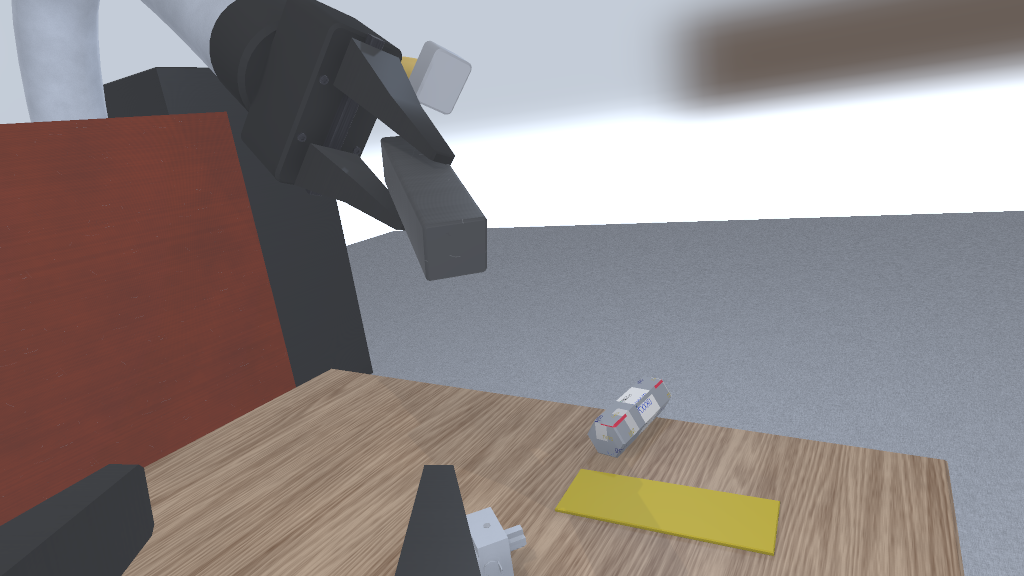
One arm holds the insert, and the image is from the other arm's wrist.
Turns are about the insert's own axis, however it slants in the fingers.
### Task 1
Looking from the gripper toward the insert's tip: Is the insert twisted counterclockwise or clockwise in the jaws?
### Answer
Clockwise
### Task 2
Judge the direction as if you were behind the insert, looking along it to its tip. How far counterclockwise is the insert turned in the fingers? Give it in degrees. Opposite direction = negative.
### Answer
-29
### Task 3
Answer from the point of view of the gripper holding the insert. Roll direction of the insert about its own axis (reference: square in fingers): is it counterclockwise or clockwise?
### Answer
Clockwise
